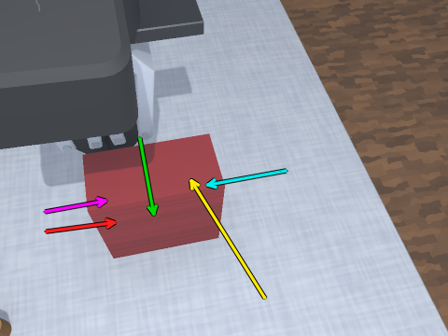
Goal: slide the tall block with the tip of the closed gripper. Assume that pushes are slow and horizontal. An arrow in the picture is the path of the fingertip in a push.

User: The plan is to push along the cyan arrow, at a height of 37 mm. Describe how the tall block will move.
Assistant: It slides along with almost no turn.
